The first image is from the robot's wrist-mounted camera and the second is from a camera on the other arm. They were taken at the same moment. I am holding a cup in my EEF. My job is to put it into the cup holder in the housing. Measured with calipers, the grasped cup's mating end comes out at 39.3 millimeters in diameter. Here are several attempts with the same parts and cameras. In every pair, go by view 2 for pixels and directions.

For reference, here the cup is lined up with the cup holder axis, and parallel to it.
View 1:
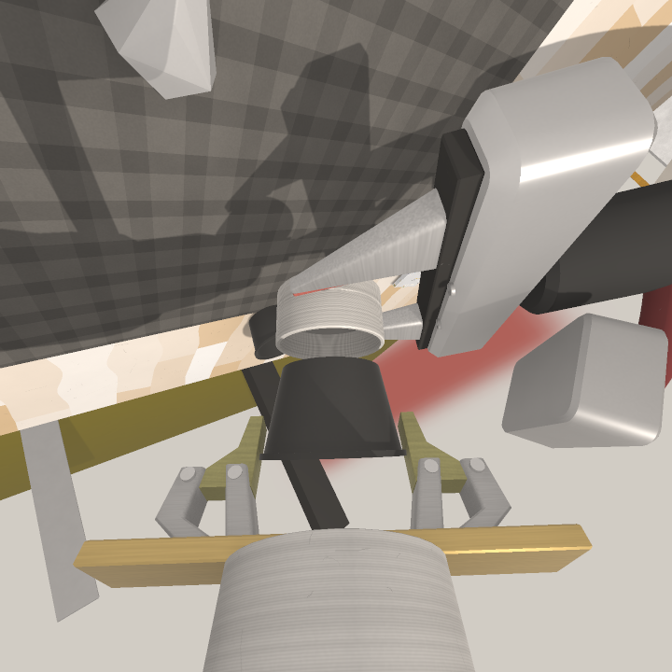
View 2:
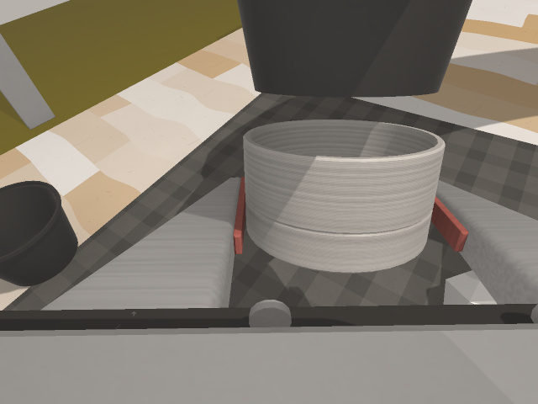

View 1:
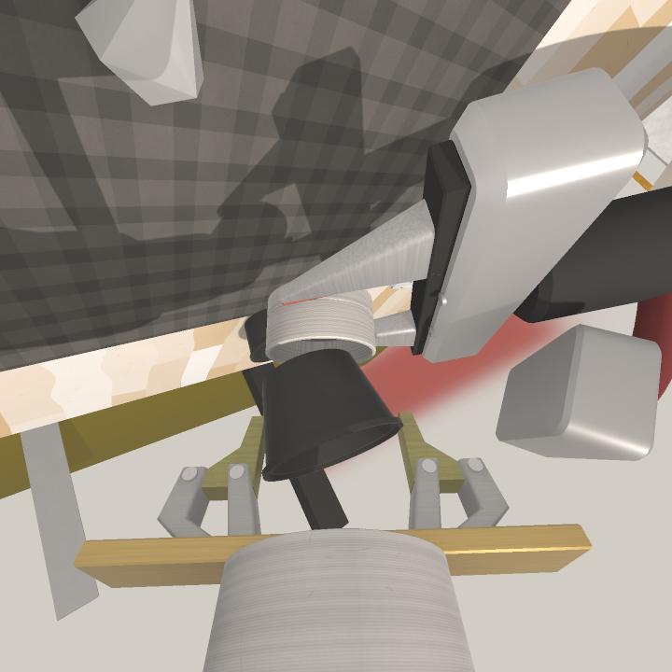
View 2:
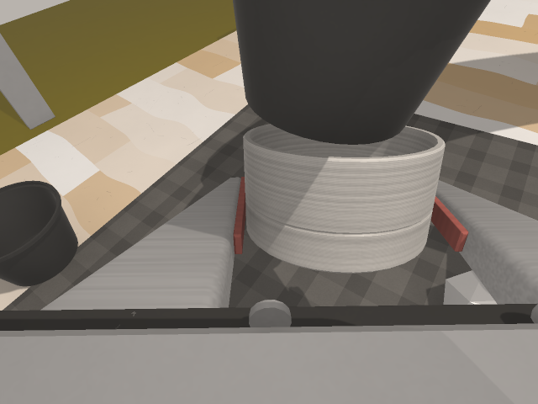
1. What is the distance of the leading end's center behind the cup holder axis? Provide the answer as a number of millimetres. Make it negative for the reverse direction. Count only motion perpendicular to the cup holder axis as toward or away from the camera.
5.4
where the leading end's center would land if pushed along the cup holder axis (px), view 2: (323, 129)
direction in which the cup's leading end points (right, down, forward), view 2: [-0.11, 0.74, 0.67]

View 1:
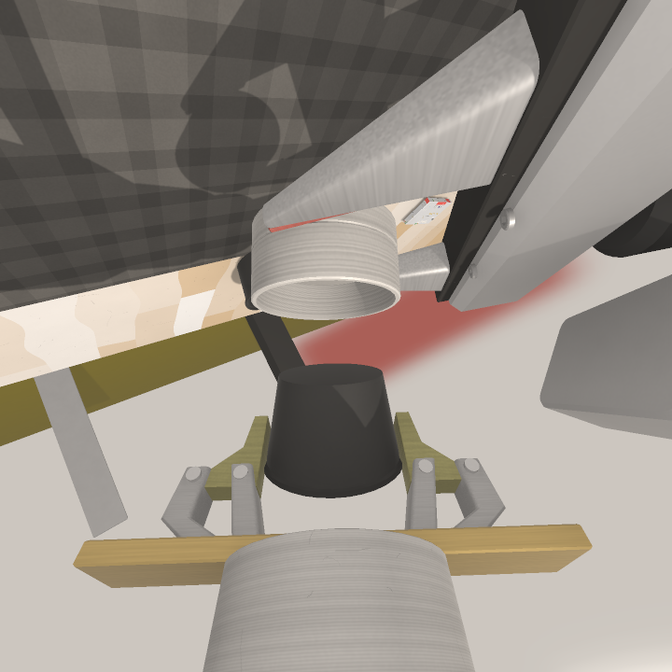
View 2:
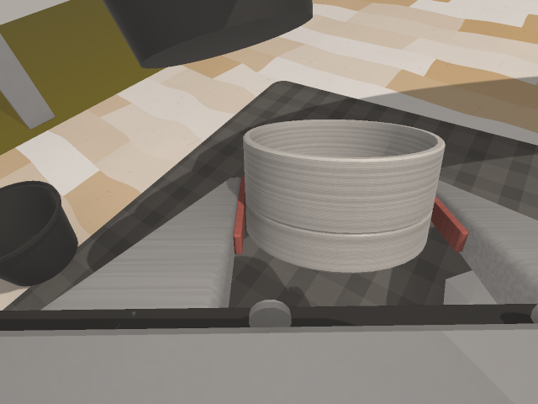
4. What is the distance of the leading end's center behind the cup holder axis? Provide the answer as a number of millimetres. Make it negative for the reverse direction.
3.0
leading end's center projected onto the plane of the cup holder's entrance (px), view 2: (231, 131)
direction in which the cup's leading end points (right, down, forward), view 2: [0.27, 0.91, 0.32]

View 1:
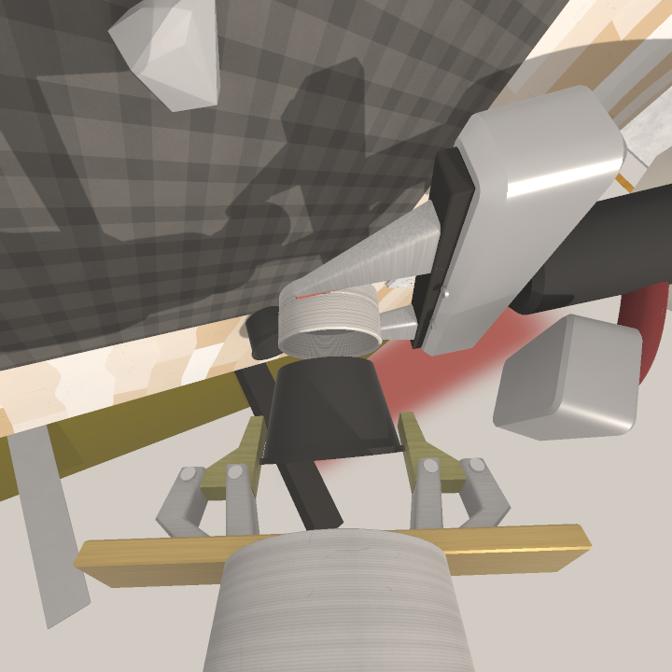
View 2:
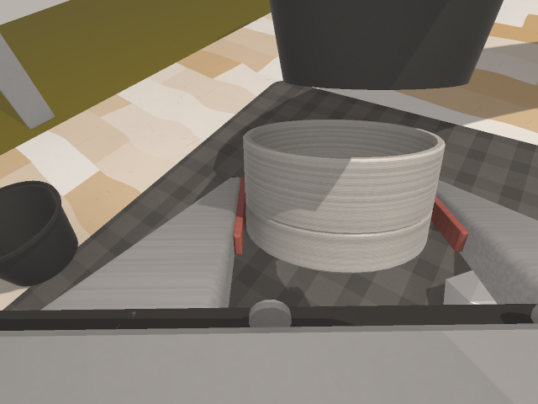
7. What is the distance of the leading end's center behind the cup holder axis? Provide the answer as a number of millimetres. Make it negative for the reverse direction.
2.8
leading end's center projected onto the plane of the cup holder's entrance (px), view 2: (364, 132)
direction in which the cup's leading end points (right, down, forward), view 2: [0.02, 0.91, 0.42]

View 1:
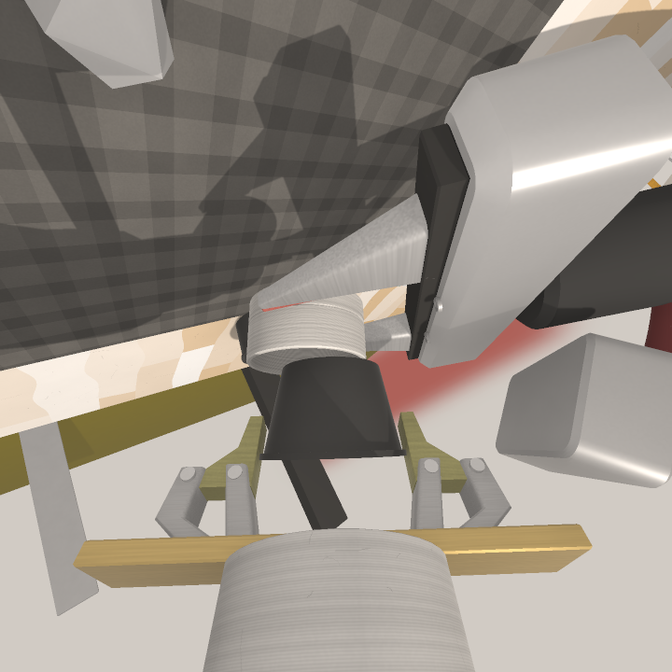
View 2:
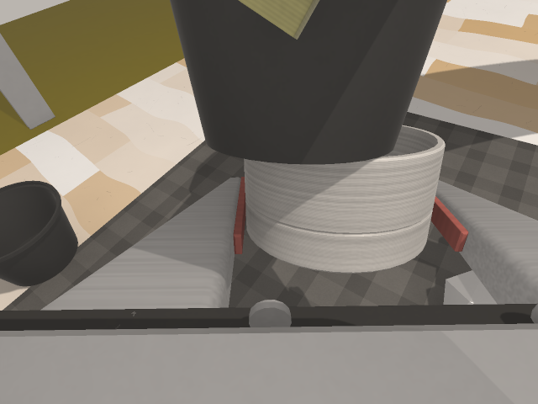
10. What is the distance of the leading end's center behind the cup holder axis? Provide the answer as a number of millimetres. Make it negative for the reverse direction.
-8.8
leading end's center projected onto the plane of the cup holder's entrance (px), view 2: (298, 141)
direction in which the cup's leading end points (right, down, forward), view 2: [-0.01, 0.92, 0.38]
